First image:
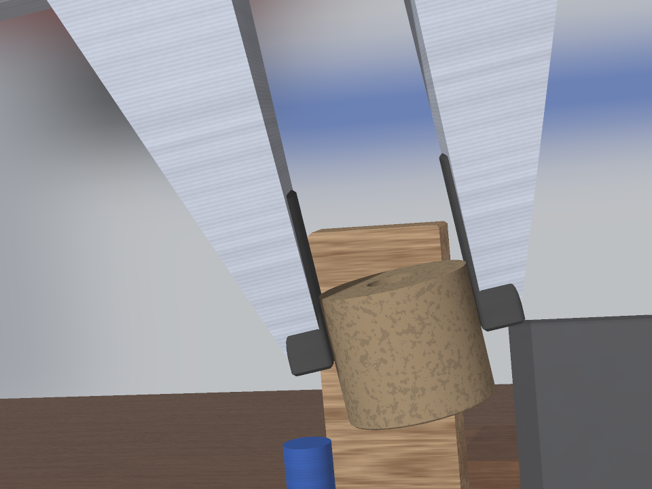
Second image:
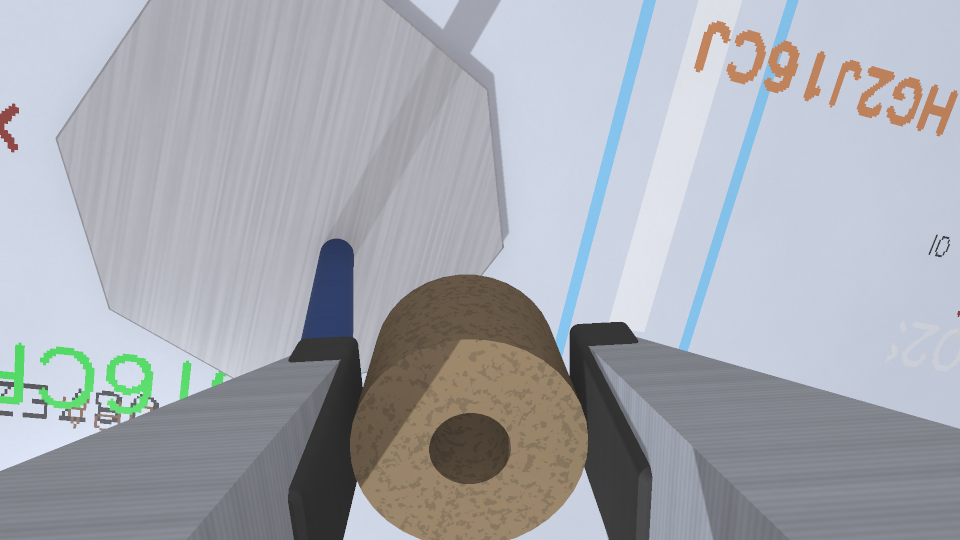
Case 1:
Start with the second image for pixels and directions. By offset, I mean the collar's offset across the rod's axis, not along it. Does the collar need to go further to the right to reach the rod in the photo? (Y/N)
N

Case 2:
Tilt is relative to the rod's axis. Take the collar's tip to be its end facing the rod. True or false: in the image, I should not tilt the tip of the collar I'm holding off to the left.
False

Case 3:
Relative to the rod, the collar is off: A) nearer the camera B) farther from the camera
A

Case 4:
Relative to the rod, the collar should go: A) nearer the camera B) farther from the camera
B

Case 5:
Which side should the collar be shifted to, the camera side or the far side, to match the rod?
The far side, 1.0 mm.
